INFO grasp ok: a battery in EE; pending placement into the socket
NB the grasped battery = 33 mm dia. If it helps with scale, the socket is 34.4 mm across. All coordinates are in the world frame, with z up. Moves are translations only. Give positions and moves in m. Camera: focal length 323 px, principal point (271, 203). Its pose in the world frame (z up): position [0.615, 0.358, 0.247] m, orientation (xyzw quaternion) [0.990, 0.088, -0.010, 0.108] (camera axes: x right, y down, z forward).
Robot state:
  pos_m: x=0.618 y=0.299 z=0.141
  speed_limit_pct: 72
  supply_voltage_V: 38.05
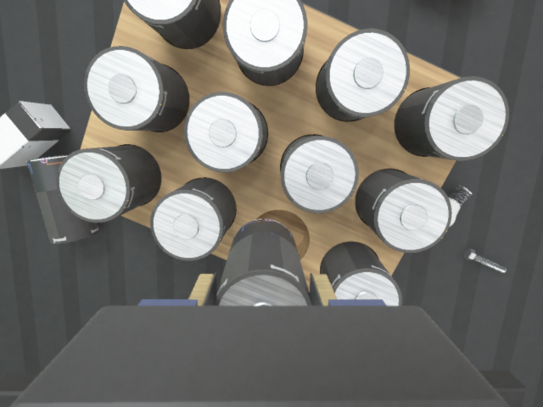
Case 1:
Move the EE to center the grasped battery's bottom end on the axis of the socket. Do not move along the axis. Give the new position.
x=0.625 y=0.300 z=0.141

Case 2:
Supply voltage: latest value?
38.05 V
